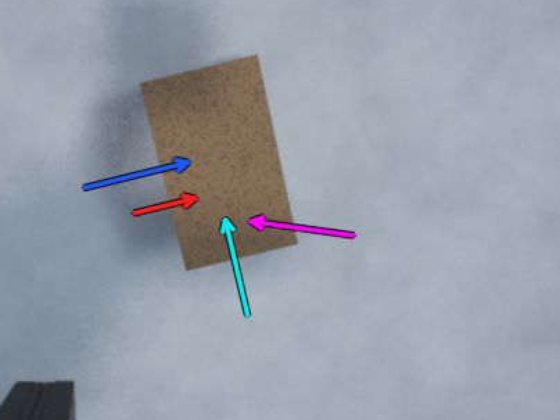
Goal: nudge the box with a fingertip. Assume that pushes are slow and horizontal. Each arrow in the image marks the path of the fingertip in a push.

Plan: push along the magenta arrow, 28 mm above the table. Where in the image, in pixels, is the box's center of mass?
(212, 158)

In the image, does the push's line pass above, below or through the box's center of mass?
Below it

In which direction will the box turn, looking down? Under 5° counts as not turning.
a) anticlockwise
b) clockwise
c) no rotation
b
